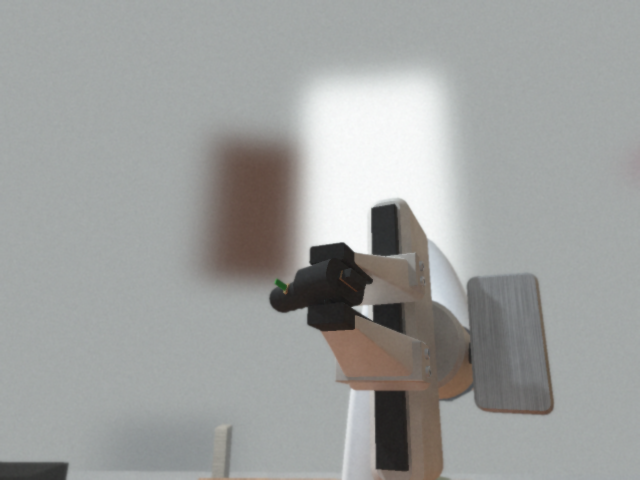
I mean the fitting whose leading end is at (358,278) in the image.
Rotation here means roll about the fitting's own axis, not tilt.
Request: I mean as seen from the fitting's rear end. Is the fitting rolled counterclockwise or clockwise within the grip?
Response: Counterclockwise
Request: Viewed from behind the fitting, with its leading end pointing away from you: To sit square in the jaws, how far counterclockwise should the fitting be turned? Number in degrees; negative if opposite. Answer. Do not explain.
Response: -17.1
